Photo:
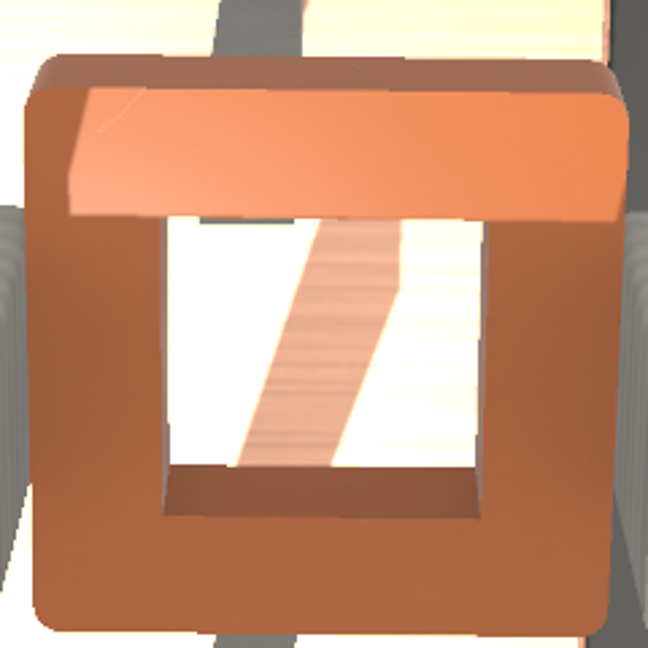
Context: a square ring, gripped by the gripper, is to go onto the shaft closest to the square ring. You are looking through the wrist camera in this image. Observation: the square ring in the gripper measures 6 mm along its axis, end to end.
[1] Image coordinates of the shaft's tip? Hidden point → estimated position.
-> (246, 180)

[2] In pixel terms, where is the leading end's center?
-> (323, 324)

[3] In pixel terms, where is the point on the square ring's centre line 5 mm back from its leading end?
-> (323, 360)

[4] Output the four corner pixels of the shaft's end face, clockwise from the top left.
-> (198, 134), (295, 135), (294, 226), (198, 225)

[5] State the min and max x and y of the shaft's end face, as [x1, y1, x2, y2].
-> [198, 134, 295, 226]

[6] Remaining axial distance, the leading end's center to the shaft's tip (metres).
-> 0.0244 m

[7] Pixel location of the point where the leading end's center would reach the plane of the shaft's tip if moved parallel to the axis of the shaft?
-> (325, 181)
